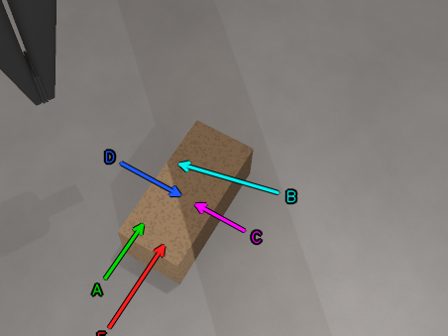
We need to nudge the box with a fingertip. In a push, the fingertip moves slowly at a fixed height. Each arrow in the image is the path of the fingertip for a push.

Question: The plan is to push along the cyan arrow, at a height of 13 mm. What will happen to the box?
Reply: It slides, and turns counterclockwise by about 50° (seen from above).
